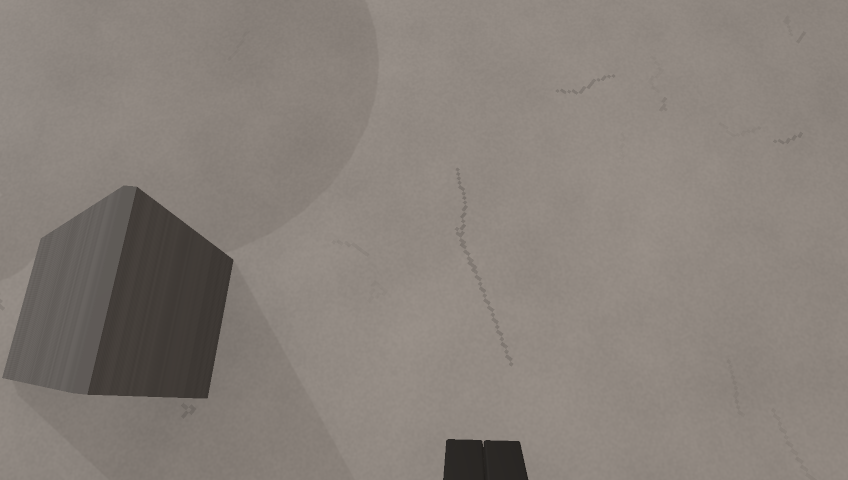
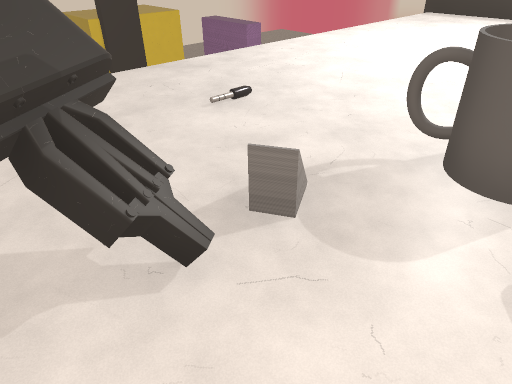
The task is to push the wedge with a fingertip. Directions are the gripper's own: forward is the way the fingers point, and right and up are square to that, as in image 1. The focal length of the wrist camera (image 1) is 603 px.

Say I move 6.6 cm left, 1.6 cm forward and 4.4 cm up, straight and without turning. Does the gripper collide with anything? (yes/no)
yes

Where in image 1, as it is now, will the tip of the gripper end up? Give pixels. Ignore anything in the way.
(97, 216)
